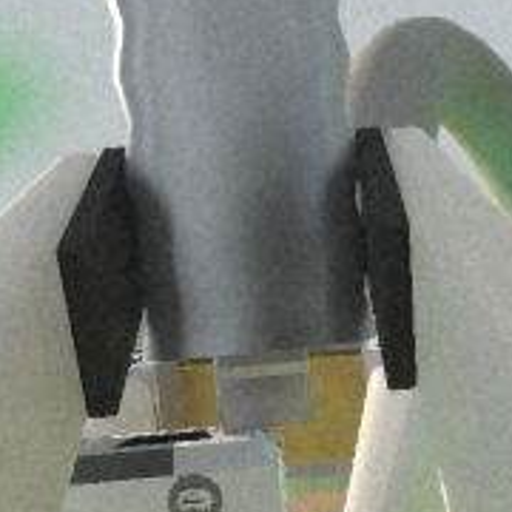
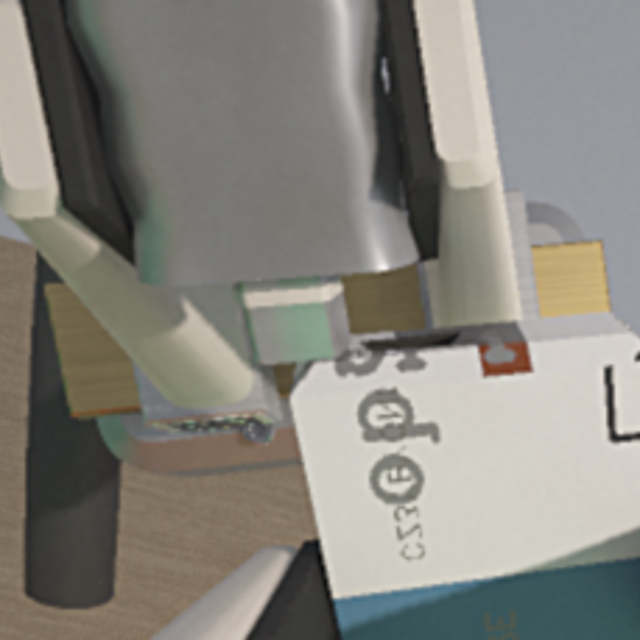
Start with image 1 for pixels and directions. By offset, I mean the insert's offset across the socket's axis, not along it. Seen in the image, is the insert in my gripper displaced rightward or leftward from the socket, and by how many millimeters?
Rightward, 9.6 mm
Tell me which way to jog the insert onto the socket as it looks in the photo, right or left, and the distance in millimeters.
Left, 9.6 millimeters
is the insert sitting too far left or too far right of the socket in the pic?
too far right
